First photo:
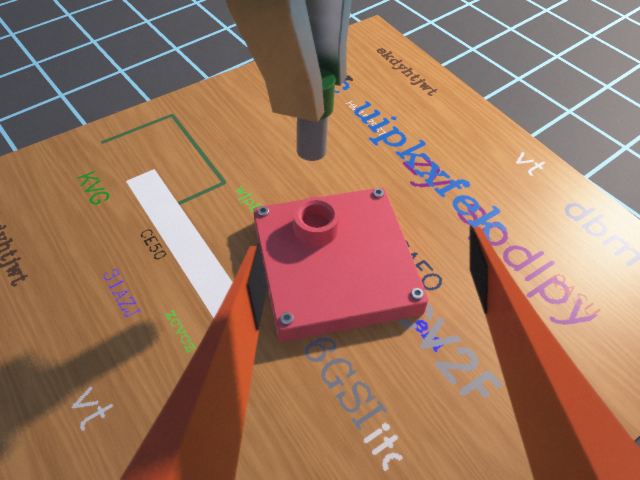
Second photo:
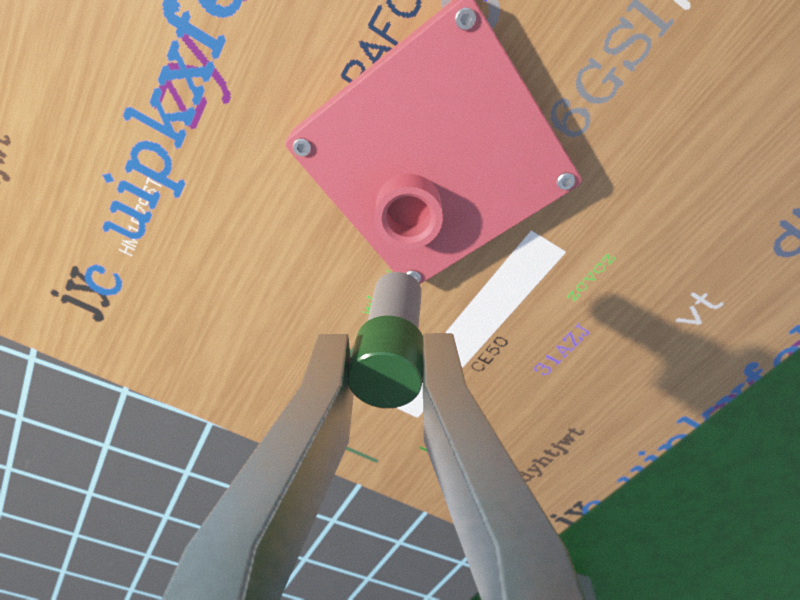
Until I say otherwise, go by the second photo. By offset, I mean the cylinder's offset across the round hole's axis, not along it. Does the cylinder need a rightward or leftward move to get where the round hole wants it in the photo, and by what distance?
Rightward, 3.1 mm

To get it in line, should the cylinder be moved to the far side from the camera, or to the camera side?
To the camera side, 5.0 mm.

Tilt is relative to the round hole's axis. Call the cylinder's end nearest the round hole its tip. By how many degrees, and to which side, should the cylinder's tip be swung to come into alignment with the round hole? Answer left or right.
4 degrees, left

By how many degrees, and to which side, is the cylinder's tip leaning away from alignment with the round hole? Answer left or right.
4 degrees, right
